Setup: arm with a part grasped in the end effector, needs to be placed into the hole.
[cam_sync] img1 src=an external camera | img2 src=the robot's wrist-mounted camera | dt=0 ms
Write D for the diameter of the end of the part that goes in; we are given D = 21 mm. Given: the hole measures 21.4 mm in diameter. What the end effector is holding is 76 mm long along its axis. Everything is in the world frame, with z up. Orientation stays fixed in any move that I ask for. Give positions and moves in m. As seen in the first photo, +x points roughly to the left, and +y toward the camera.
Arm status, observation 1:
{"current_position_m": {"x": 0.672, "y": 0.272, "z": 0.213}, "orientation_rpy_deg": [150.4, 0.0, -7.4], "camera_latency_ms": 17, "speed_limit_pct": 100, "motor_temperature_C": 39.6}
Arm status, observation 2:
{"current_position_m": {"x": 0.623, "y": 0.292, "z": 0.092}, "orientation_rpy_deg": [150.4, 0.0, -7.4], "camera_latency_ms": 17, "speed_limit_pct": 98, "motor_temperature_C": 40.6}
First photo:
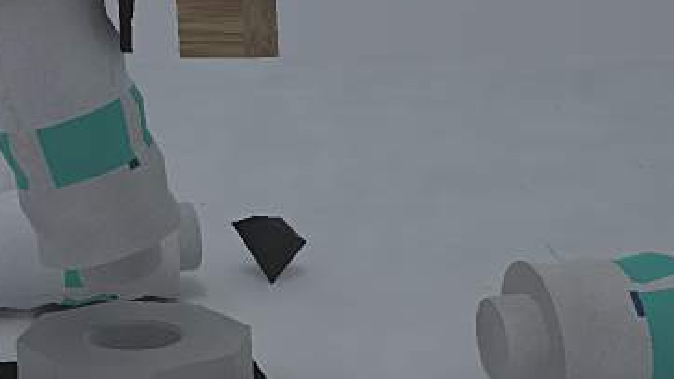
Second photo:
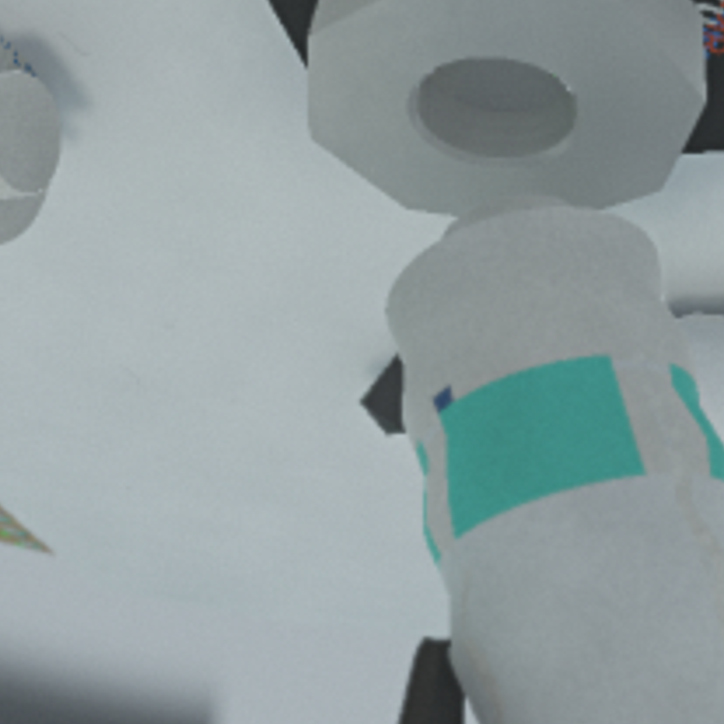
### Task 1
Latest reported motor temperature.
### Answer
40.6 C

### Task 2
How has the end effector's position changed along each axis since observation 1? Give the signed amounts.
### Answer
{"x": -0.049, "y": 0.020, "z": -0.121}

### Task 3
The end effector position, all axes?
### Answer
{"x": 0.623, "y": 0.292, "z": 0.092}

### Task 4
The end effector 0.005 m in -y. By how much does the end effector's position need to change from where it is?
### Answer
{"x": 0.000, "y": -0.005, "z": 0.000}
